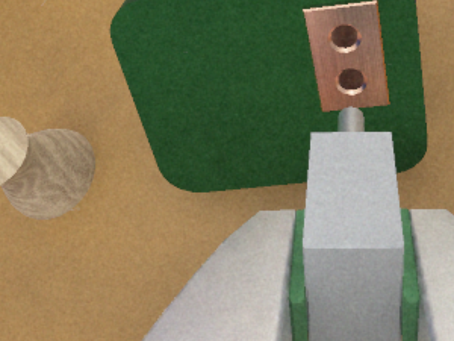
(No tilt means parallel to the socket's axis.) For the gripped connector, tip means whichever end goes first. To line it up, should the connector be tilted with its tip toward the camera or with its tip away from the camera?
Tilt it 1.9° with its tip toward the camera.

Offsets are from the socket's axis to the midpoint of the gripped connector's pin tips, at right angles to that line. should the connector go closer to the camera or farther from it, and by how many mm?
closer to the camera, 0.6 mm

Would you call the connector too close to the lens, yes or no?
No

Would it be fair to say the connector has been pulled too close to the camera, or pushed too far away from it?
pushed

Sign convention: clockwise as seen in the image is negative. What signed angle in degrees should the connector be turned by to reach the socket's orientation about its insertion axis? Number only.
6.4
